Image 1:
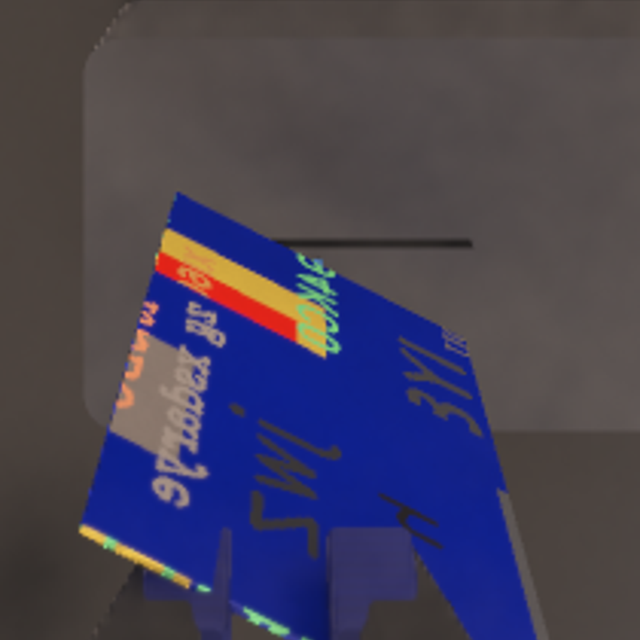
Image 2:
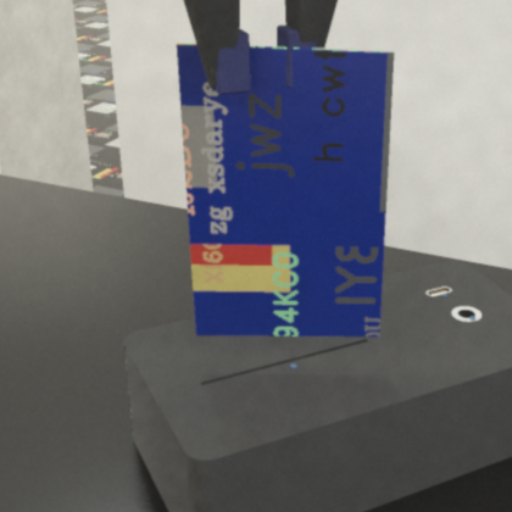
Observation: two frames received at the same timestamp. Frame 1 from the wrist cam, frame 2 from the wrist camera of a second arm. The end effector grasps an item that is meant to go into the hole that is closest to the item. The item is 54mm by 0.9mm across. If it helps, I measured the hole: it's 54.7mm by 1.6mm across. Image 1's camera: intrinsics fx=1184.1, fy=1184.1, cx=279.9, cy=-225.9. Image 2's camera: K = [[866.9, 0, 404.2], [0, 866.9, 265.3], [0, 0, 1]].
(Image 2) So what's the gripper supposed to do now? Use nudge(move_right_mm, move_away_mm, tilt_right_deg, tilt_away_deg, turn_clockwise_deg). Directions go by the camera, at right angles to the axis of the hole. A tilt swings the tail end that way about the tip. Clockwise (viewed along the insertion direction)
nudge(-0.1, 0.3, 0, 1, -27)
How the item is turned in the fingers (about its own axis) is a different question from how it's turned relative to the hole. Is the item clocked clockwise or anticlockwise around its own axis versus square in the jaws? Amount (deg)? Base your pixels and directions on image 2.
Clockwise, 27 degrees
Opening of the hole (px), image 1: (317, 243)
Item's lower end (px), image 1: (319, 266)
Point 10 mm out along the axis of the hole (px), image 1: (319, 267)
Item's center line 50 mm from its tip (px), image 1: (325, 439)
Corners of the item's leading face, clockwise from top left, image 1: (184, 194), (457, 334), (454, 339), (181, 199)
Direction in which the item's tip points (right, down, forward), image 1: [0.02, -0.02, 1.00]
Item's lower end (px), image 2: (288, 335)
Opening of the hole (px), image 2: (288, 360)
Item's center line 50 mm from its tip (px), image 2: (287, 180)
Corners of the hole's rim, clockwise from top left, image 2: (202, 381), (364, 339), (366, 341), (204, 384)
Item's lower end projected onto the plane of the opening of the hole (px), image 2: (288, 361)
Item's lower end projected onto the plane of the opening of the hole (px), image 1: (317, 245)
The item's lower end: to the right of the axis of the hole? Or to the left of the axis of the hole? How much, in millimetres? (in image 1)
0.0 mm
